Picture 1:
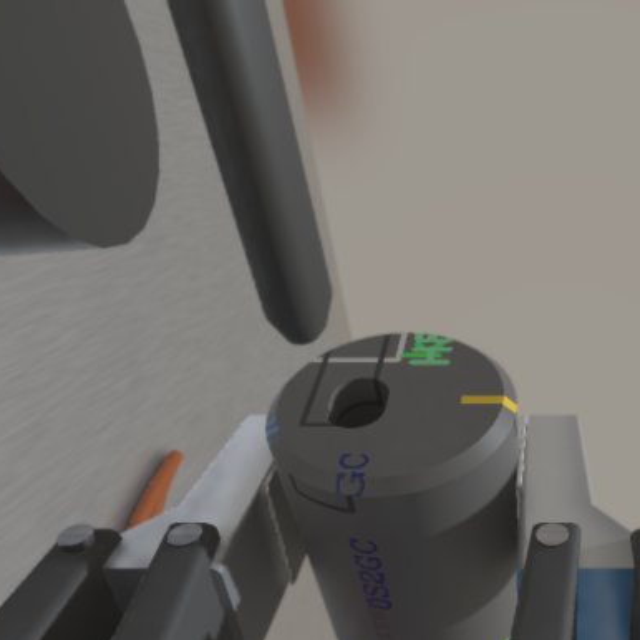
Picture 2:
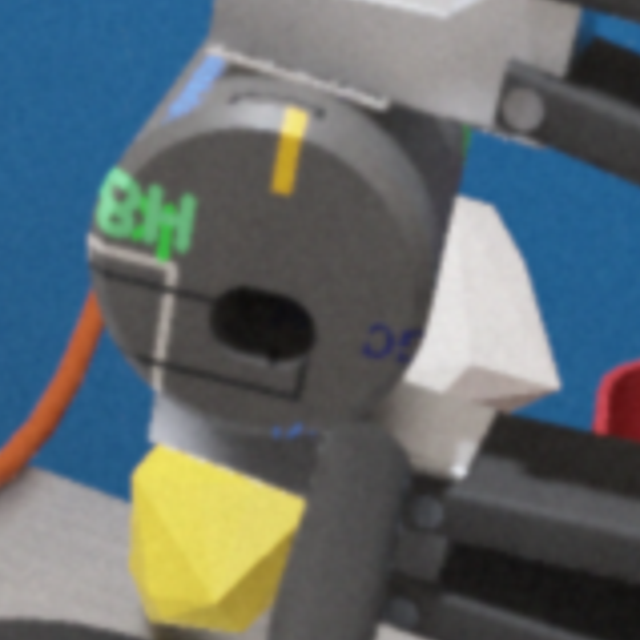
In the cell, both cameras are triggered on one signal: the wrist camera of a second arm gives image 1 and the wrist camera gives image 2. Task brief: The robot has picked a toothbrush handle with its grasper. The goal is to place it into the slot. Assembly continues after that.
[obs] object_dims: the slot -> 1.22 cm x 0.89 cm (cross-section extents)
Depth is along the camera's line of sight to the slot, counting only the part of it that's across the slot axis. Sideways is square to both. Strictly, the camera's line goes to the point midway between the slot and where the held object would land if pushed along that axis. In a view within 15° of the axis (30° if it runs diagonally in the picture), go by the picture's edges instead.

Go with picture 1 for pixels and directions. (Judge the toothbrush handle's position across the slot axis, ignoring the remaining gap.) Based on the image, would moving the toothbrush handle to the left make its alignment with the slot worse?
Yes

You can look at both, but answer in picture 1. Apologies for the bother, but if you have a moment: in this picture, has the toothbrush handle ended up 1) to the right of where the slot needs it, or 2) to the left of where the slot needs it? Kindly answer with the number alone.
2

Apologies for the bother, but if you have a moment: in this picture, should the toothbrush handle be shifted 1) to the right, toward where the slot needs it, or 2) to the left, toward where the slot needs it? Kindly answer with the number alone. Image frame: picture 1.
1

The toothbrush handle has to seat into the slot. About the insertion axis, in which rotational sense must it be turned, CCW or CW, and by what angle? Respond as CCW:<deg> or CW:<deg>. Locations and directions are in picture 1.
CCW:12

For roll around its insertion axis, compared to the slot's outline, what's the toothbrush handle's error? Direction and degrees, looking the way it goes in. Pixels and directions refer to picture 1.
Clockwise 12°

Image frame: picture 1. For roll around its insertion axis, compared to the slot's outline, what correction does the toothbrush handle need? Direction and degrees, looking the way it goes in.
Counterclockwise 12°

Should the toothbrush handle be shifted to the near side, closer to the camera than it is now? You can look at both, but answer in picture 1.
No
